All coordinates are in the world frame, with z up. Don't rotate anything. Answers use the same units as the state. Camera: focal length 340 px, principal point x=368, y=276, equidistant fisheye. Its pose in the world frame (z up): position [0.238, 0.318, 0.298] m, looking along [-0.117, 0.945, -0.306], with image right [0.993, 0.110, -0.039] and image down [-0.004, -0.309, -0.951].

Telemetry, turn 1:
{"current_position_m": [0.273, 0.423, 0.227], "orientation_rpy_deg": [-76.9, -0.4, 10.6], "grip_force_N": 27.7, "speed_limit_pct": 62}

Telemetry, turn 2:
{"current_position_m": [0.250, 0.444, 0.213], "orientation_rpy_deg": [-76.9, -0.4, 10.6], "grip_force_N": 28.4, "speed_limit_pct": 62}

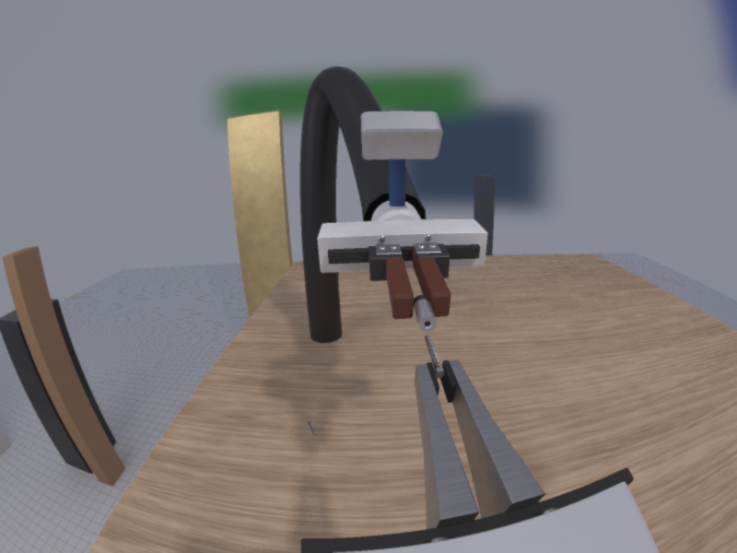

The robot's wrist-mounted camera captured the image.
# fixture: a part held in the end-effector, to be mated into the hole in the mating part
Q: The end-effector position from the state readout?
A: [0.250, 0.444, 0.213]
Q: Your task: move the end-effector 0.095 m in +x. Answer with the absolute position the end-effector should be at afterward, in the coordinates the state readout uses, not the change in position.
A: [0.345, 0.444, 0.213]
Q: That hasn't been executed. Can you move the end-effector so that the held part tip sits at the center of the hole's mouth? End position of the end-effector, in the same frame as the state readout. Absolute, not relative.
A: [0.251, 0.452, 0.215]
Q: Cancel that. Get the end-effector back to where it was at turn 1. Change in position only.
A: [0.023, -0.021, 0.014]
